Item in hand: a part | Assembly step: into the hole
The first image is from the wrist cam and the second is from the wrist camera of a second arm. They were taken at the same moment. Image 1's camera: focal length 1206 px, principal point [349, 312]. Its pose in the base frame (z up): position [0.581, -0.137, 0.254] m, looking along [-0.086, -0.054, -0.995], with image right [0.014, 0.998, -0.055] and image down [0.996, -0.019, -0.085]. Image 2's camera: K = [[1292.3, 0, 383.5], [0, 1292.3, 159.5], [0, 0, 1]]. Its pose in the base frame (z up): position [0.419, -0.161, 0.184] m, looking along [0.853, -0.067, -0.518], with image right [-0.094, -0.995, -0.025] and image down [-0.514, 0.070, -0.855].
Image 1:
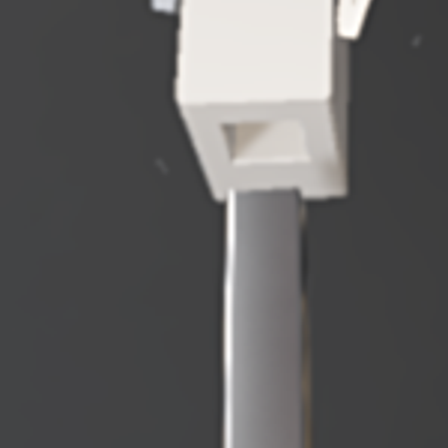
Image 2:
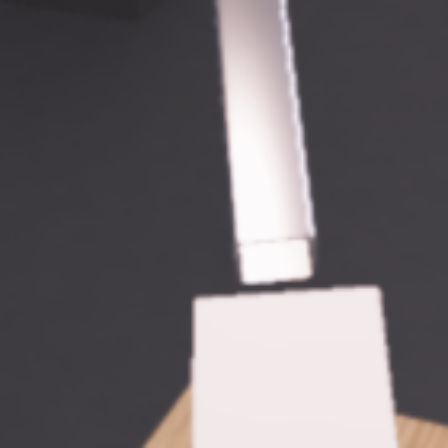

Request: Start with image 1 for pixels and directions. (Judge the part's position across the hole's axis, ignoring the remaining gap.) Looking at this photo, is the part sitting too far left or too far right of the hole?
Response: It's sitting too far right.
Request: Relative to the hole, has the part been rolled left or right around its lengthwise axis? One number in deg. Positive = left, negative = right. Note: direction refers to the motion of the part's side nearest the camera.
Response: 0
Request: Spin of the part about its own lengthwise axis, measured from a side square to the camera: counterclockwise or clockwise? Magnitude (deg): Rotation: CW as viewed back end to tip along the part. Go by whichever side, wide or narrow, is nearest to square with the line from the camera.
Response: 8° counterclockwise
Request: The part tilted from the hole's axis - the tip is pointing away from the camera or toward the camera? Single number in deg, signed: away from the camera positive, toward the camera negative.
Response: 5
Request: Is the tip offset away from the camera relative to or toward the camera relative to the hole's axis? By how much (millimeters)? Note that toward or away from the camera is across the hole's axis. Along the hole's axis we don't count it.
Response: 3 mm toward
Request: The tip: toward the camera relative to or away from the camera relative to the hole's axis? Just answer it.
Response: Toward
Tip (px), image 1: [268, 208]
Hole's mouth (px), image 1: [265, 142]
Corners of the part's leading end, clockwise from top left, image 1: [226, 191], [300, 186], [307, 224], [238, 229]
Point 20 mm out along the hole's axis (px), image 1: [261, 270]
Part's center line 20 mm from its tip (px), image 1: [268, 339]
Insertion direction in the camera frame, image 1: [0.00, -0.93, 0.37]
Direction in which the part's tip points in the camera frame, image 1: [-0.03, -0.89, 0.45]
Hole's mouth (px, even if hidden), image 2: [289, 349]
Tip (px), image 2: [276, 260]
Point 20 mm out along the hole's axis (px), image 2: [282, 222]
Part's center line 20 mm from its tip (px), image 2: [263, 137]
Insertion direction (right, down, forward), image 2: [0.10, 0.74, -0.67]
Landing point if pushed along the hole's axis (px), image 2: [280, 338]
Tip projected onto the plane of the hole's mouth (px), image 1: [270, 133]
